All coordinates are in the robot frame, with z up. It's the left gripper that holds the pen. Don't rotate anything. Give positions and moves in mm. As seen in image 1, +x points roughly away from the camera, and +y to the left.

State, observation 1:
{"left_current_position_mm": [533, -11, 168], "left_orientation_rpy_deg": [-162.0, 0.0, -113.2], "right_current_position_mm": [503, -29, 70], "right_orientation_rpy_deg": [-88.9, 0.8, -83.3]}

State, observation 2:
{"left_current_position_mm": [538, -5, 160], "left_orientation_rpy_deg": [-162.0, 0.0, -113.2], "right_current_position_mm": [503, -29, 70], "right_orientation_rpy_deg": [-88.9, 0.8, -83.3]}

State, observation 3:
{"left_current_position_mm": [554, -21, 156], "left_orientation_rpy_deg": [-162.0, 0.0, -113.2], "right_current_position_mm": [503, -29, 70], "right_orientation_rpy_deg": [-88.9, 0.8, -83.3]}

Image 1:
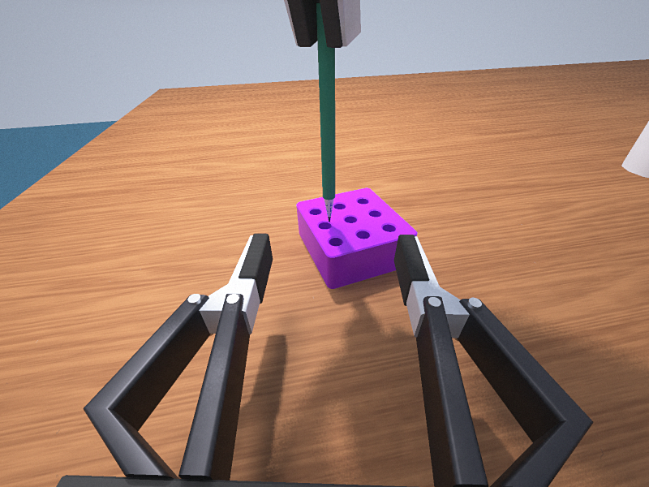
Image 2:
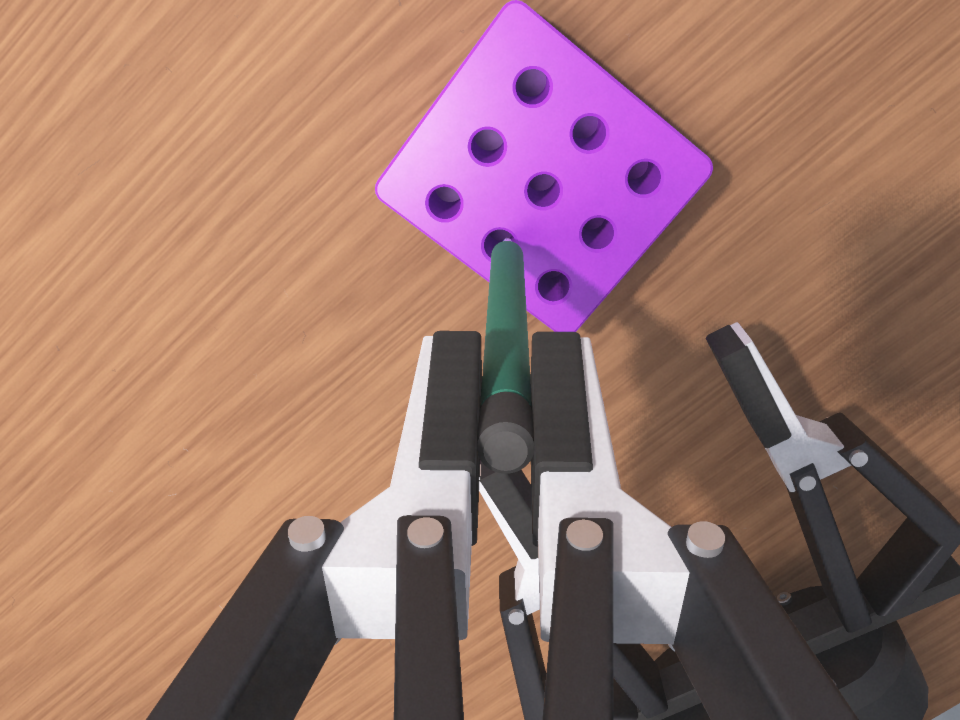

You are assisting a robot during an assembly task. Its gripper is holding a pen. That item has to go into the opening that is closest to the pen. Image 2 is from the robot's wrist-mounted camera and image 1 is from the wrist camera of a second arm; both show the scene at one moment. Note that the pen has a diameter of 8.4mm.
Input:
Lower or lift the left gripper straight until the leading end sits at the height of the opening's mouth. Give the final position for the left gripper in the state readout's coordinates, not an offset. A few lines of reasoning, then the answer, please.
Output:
Now at [554, -21, 156]
Move by [0, 0, -2]
x: 554 + 0 = 554
y: -21 + 0 = -21
z: 156 - 2 = 154
=> [554, -21, 154]
